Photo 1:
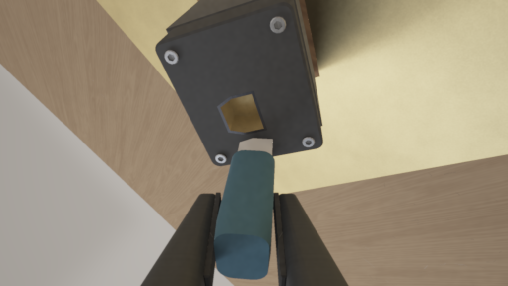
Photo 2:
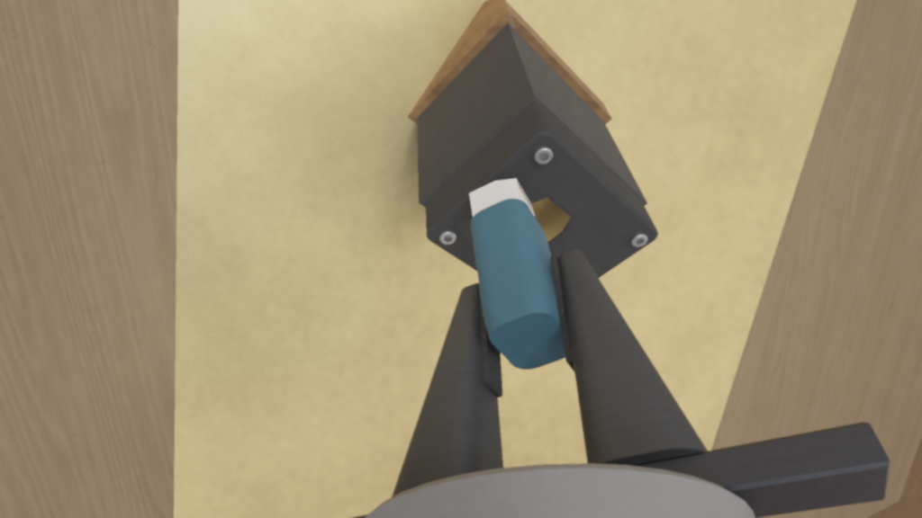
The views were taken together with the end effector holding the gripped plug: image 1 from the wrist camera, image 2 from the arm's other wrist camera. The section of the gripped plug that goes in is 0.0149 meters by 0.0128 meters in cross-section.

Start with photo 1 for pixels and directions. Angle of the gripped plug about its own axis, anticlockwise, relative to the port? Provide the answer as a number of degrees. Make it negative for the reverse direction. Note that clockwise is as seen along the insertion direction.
-18

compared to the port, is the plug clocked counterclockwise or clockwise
clockwise

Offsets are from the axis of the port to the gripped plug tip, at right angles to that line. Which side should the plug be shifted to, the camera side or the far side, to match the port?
The camera side, 14.1 mm.

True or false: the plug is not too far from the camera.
False

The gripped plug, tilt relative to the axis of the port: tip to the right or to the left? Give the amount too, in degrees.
0 deg
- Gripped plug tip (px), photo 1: [256, 153]
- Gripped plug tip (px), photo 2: [502, 200]
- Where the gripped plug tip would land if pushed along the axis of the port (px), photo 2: [501, 193]

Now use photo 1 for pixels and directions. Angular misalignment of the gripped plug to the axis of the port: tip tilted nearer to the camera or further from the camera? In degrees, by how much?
3 deg further

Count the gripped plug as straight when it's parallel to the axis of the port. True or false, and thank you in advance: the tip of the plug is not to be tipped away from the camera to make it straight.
True
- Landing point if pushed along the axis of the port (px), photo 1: [256, 148]
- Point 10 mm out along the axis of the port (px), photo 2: [548, 243]
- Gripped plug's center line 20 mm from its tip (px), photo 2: [513, 252]
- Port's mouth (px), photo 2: [541, 221]
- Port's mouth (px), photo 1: [241, 115]
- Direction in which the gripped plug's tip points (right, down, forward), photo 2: [-0.08, -0.71, 0.70]
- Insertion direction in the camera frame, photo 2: [-0.07, -0.68, 0.73]
